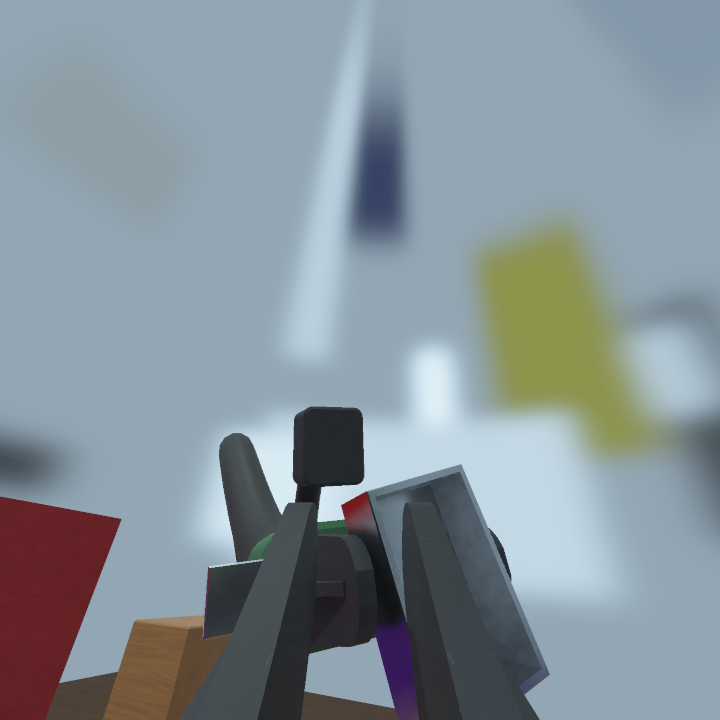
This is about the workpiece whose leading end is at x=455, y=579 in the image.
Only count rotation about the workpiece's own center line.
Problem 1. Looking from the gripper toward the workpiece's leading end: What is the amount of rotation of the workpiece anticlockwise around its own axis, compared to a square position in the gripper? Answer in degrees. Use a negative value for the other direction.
-10.5
